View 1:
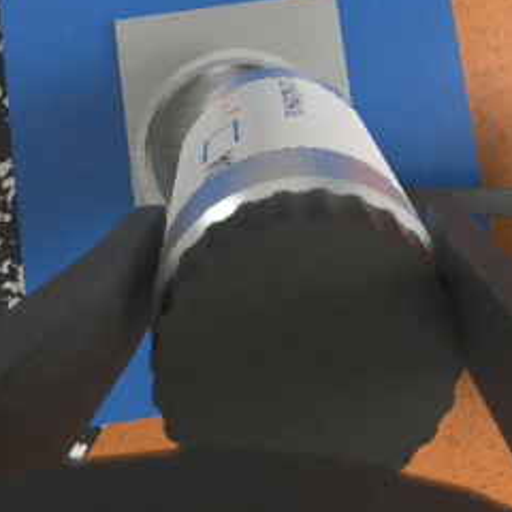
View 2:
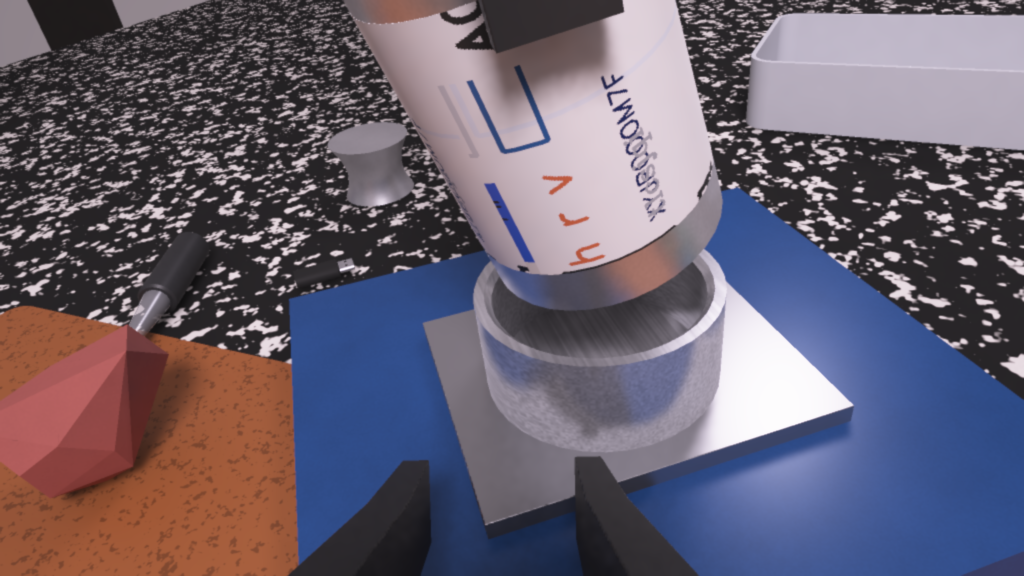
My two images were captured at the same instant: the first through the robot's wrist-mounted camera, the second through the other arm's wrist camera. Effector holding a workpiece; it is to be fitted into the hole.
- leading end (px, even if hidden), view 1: [275, 155]
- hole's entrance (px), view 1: [238, 150]
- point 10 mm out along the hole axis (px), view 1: [235, 152]
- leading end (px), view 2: [605, 227]
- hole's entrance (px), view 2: [596, 283]
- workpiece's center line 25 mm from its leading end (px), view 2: [573, 148]
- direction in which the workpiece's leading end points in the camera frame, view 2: [0.37, 0.68, 0.64]
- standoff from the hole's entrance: 26.6 mm
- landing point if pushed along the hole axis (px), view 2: [608, 311]
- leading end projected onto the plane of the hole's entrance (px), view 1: [278, 151]
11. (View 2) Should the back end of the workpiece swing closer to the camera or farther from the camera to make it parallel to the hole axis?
farther
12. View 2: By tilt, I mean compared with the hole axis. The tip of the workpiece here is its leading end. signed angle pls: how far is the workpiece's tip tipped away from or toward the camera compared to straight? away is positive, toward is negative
+10°
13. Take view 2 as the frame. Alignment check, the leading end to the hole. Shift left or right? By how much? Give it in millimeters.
3.0 mm left
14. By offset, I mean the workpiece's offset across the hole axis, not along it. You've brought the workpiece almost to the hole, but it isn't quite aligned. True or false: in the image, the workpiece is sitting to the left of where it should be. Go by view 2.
False
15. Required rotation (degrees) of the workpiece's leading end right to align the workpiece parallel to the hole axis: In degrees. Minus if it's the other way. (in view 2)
-15
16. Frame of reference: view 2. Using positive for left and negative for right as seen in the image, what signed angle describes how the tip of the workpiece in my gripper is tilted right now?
-15°
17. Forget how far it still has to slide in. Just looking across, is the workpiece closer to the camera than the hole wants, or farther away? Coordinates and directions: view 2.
closer
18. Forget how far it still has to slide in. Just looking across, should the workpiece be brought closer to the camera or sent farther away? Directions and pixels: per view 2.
farther away
